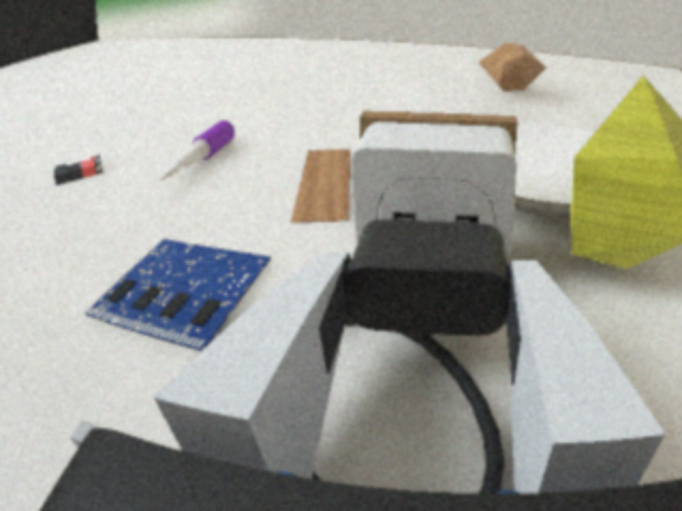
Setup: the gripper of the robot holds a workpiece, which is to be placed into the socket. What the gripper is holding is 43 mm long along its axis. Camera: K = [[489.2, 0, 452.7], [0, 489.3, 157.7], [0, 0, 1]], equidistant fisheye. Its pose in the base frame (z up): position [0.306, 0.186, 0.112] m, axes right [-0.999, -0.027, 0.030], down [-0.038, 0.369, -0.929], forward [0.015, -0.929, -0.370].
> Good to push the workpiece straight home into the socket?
Yes. It's lined up and straight, so slide it straight in.
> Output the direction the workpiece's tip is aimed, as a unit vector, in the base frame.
[0.00, -1.00, 0.00]
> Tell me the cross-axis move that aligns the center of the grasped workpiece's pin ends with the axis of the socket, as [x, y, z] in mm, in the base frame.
[0.0, 0.0, 0.3]
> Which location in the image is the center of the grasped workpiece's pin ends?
(435, 224)
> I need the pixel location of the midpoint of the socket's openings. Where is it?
(435, 221)
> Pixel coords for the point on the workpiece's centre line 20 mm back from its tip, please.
(431, 256)
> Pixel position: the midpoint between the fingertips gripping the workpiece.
(428, 280)
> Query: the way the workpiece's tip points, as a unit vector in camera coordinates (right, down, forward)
[0.03, -0.37, 0.93]
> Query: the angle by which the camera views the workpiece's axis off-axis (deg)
30
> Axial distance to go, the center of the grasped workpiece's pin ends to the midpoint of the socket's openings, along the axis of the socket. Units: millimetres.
2.2 mm
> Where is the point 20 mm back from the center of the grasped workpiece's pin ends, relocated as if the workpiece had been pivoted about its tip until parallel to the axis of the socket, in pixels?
(431, 256)
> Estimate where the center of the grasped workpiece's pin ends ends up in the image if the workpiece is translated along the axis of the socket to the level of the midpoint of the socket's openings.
(435, 221)
